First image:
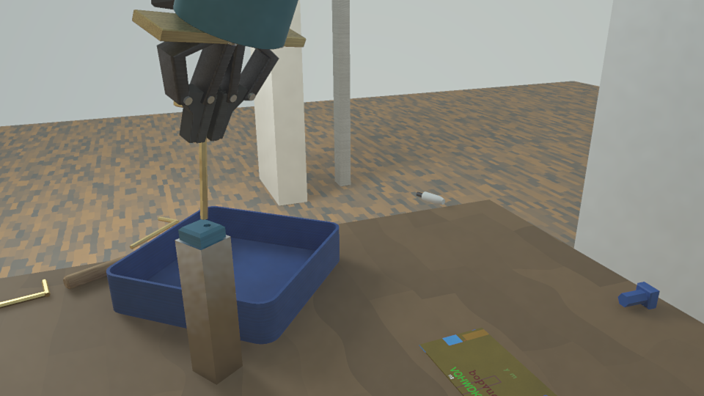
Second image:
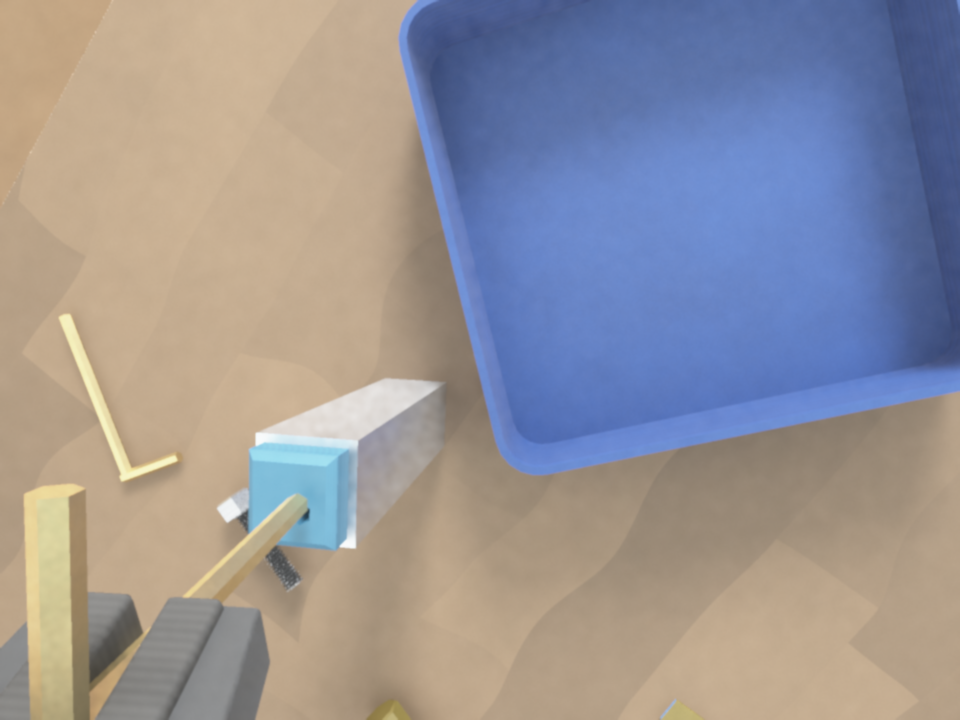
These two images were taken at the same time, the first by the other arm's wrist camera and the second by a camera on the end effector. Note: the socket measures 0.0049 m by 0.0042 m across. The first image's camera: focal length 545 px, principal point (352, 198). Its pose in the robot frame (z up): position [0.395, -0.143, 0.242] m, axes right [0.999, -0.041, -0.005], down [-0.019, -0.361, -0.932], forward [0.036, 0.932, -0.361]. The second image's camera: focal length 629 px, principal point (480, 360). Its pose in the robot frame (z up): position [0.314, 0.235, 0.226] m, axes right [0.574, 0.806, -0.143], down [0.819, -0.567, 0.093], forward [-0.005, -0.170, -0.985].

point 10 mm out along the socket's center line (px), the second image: (277, 531)
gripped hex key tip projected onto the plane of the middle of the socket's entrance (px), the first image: (204, 223)
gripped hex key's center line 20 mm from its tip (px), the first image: (203, 187)
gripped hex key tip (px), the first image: (204, 218)
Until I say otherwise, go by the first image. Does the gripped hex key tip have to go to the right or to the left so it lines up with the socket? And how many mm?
right, 1.2 mm
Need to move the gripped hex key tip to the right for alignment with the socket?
yes
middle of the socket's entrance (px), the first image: (207, 225)
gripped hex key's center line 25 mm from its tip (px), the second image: (248, 554)
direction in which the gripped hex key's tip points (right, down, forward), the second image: [0.03, -0.10, 0.99]
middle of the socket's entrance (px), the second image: (299, 513)
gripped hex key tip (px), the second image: (298, 503)
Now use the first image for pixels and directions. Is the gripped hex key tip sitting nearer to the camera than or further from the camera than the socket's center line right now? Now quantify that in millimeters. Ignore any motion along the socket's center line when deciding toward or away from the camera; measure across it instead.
further, 3.2 mm
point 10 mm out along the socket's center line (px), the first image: (205, 210)
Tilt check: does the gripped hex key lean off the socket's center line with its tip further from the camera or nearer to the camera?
nearer
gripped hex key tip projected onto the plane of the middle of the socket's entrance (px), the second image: (304, 498)
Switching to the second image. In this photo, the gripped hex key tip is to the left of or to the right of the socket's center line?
right
